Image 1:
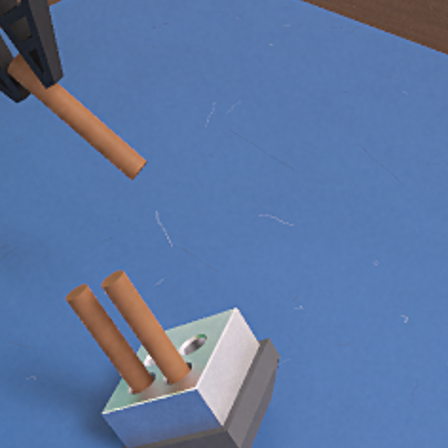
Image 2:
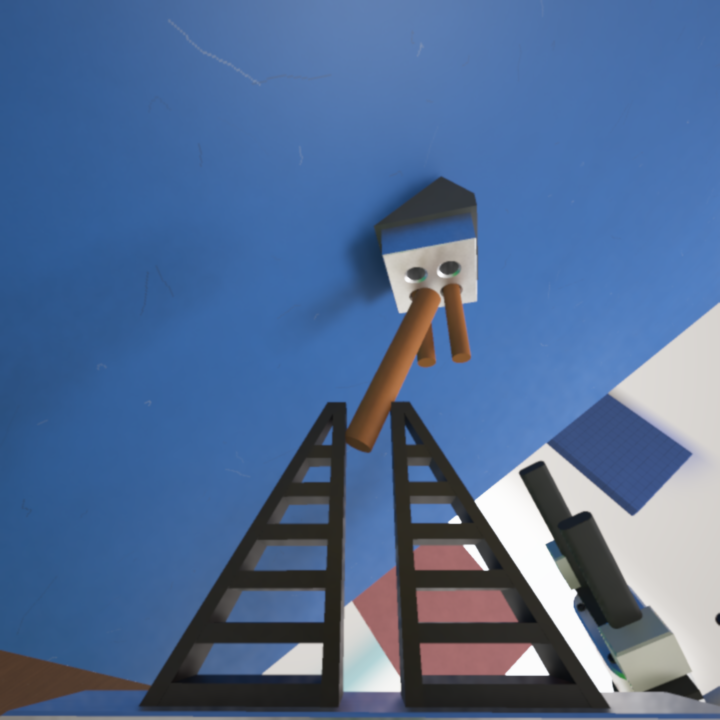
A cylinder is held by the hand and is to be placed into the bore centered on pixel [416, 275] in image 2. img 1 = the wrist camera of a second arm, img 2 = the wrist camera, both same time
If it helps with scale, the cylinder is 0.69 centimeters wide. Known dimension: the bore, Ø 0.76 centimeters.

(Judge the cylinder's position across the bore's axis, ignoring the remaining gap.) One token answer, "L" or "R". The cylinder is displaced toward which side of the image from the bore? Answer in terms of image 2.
R

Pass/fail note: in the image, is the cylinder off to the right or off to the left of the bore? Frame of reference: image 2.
Off to the right

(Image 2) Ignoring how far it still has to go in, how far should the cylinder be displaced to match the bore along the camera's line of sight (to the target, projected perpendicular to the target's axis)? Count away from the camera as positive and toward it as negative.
+34.5 mm

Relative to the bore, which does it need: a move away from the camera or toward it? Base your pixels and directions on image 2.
away

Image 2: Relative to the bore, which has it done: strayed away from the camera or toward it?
toward

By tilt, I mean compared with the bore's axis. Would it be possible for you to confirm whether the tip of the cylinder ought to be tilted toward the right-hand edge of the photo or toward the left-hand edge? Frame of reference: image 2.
It ought to be tilted toward the left-hand edge.

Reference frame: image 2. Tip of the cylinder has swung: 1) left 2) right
2

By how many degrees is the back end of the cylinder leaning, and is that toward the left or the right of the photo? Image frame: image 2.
25°, toward the left.
